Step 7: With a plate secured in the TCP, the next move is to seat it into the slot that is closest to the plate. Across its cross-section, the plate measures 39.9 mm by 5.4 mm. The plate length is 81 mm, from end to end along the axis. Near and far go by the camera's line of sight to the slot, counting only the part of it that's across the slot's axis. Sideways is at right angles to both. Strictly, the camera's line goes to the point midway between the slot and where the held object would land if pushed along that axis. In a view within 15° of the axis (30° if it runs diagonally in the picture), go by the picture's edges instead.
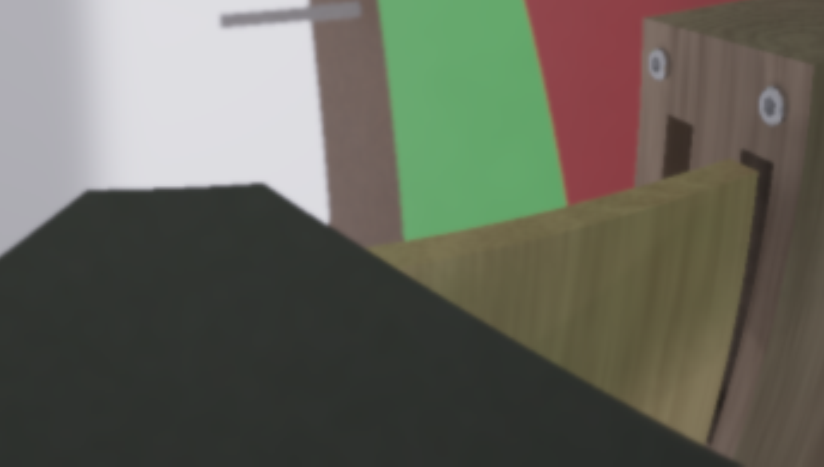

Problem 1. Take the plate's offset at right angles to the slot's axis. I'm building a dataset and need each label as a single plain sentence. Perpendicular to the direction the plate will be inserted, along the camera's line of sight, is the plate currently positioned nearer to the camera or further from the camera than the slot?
It is positioned nearer to the camera.

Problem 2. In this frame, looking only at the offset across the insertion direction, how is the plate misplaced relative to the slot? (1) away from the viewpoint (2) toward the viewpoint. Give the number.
2
